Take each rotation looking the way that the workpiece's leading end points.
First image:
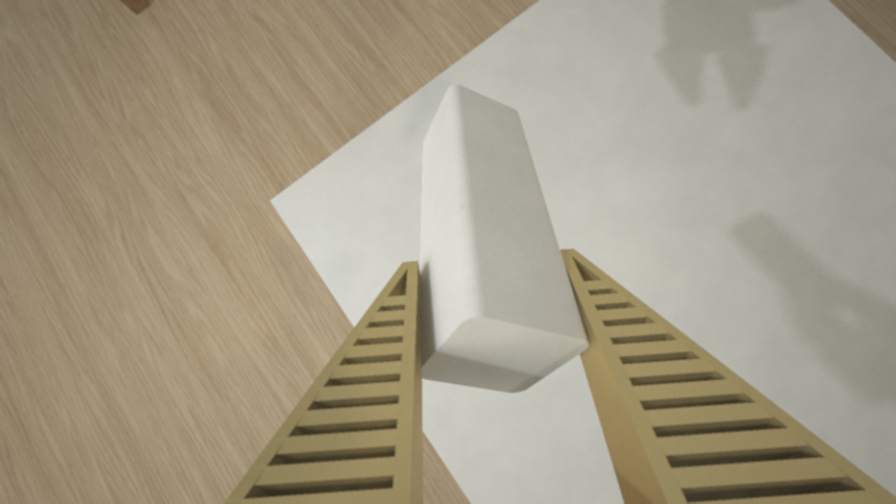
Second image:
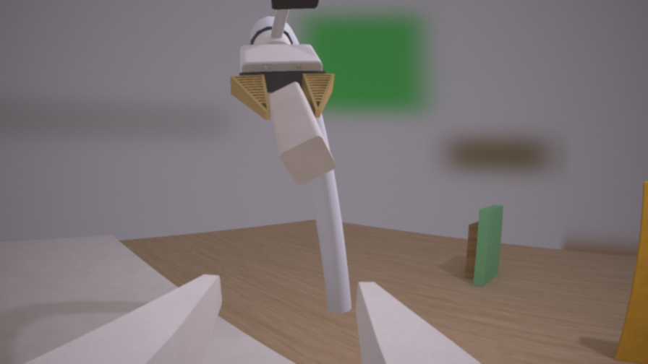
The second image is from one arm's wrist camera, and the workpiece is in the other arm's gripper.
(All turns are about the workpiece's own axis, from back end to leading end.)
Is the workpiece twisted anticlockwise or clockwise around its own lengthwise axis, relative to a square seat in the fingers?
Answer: clockwise

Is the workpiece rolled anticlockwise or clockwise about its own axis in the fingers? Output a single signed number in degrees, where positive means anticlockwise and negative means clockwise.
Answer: -28
